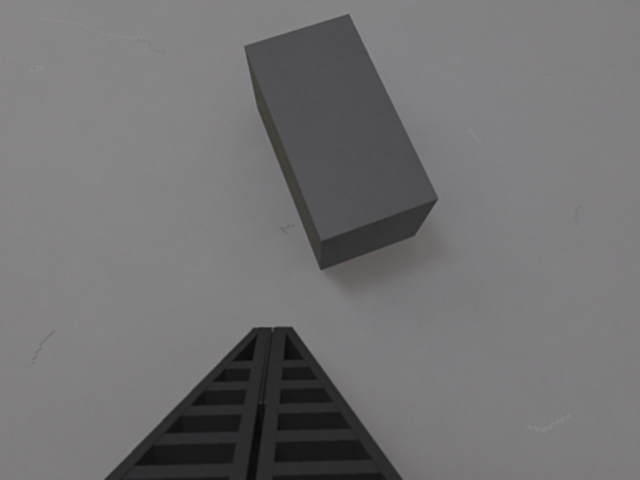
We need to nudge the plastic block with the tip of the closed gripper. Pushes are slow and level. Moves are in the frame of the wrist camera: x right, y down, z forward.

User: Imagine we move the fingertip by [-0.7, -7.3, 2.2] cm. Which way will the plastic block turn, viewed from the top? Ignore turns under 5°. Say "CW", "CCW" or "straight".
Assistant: CW

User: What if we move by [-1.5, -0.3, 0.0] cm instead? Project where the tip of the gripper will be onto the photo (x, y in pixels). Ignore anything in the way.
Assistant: [210, 337]

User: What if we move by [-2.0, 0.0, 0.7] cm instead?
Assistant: [199, 344]
